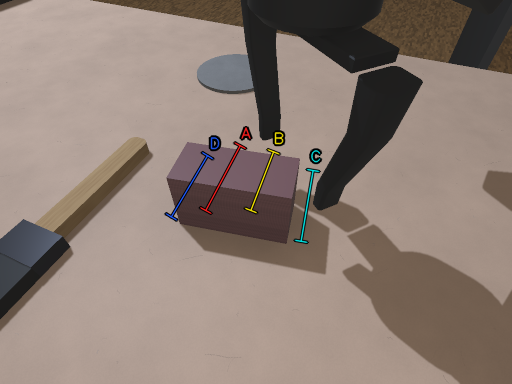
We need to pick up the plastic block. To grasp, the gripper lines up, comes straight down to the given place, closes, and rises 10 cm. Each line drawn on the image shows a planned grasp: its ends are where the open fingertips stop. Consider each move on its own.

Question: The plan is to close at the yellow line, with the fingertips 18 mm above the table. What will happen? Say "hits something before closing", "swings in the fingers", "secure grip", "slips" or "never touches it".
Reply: hits something before closing

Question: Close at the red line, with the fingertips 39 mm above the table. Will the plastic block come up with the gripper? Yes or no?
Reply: Yes

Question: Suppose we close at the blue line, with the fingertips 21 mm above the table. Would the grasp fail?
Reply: No
